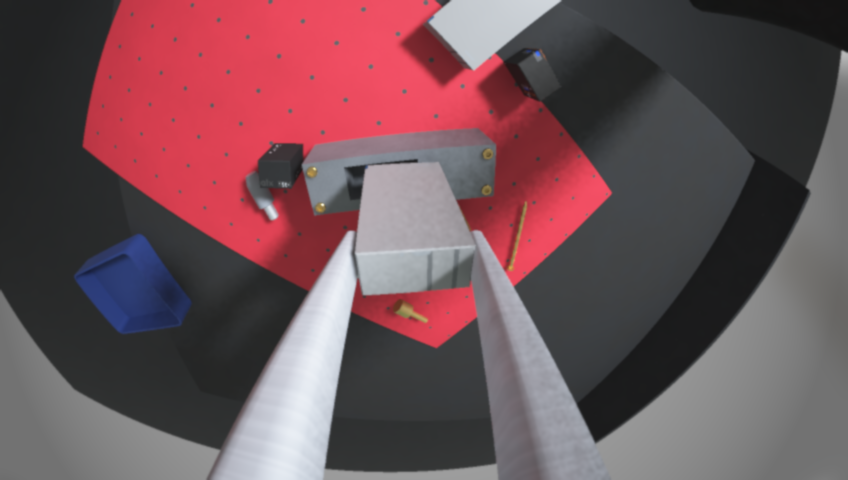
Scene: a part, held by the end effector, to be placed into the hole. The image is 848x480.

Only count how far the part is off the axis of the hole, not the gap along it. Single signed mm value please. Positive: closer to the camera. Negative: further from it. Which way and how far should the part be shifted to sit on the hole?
-1.5
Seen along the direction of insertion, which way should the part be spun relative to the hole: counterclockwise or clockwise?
It should be spun counterclockwise.
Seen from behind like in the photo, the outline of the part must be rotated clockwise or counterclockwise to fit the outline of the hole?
counterclockwise
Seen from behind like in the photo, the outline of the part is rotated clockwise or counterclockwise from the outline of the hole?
clockwise
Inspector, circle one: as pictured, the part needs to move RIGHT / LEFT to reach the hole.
Left
